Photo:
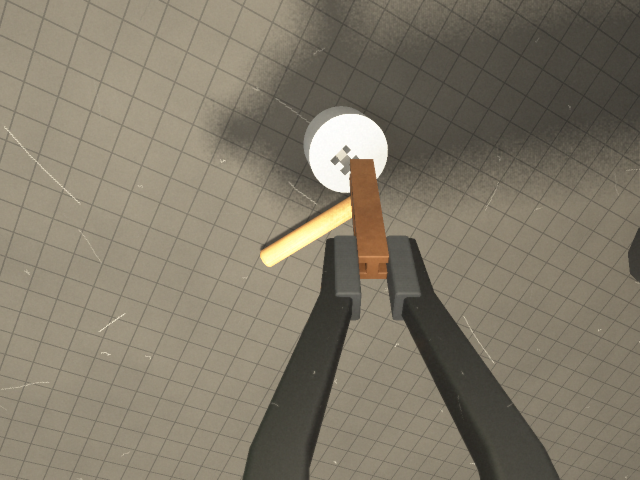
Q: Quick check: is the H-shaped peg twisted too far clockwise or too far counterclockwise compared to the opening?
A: clockwise
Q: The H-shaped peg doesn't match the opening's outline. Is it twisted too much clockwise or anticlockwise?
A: clockwise
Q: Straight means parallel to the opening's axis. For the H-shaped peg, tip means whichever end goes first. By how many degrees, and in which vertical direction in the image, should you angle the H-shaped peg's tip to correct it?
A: 14° down
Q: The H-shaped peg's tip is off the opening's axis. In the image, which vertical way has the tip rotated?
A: Up
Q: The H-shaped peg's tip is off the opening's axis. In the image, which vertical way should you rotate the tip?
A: Down
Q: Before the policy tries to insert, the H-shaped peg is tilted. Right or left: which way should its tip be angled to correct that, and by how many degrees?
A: Left, 8 degrees
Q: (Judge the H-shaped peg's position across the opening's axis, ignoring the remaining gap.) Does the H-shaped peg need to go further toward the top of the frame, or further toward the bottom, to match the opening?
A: Further toward the bottom
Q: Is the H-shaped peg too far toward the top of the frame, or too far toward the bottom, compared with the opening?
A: Too far toward the top
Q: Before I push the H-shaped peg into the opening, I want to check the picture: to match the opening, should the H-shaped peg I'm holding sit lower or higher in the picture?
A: lower
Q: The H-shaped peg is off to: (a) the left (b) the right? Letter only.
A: b
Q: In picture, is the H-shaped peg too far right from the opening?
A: Yes
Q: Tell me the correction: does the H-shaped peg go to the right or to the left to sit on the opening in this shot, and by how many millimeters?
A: To the left, 2.0 millimeters
